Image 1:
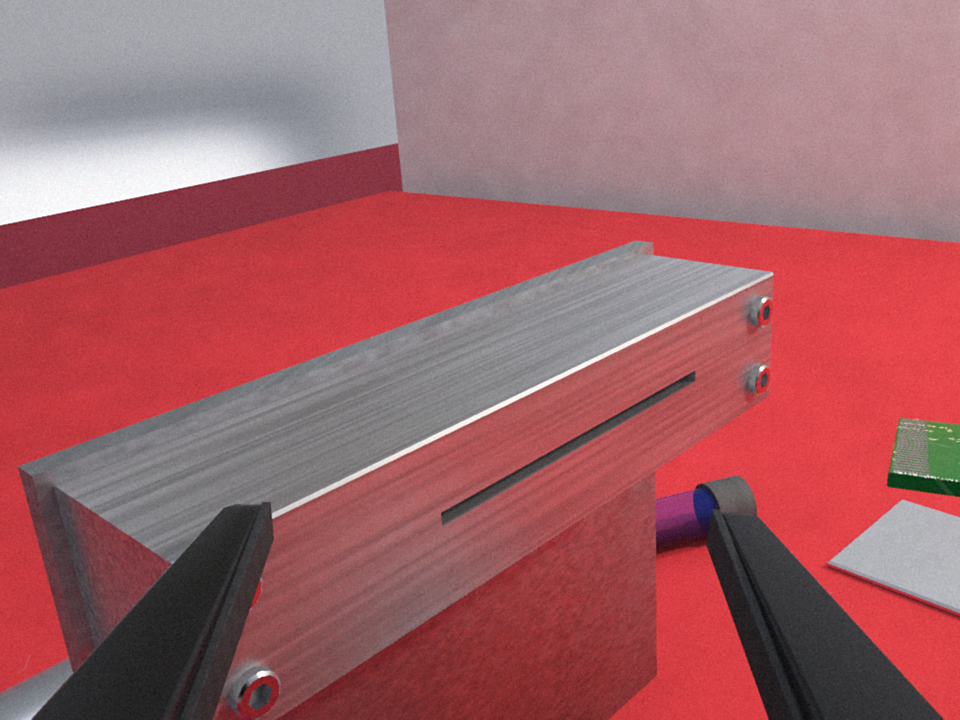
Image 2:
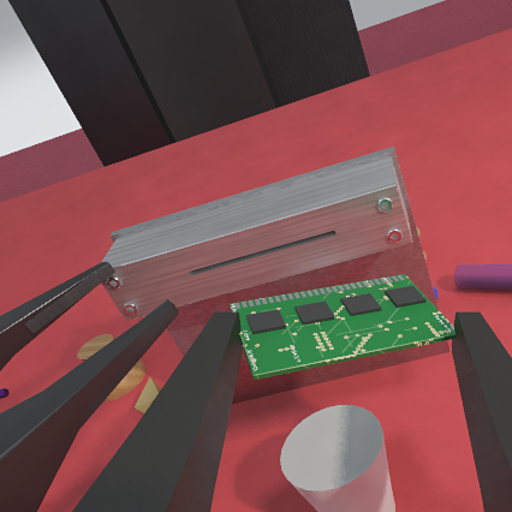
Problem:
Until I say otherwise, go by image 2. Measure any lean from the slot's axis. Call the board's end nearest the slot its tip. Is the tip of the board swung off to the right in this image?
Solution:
No.

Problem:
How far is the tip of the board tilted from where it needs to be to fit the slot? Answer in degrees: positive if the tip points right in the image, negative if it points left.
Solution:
-17°

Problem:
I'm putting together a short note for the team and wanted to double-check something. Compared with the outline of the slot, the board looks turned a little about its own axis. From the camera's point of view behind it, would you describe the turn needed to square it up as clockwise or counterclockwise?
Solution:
Counterclockwise

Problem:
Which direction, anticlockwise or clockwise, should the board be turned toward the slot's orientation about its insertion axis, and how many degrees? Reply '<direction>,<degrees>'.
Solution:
anticlockwise,17

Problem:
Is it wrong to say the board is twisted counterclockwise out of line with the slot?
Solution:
Yes

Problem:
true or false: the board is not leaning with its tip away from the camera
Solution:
false

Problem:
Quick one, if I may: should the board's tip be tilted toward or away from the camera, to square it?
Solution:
Toward

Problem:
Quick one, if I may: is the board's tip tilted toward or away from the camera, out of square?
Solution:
Away

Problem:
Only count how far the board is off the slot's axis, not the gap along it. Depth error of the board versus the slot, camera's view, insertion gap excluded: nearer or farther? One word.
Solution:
nearer

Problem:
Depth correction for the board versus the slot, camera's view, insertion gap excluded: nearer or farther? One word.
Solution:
farther

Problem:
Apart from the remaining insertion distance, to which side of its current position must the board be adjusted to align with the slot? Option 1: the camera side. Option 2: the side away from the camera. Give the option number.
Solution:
2

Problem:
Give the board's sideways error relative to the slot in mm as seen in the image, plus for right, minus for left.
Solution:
+21.3 mm
